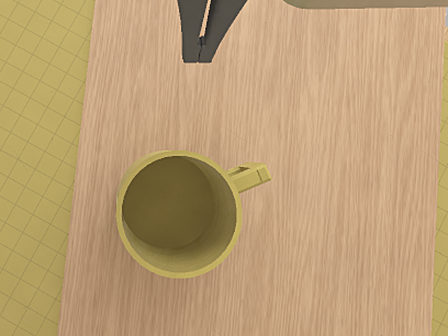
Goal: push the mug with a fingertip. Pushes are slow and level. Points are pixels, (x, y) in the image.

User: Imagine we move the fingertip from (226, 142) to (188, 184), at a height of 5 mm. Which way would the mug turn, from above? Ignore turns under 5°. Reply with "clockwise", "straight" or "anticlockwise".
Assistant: straight
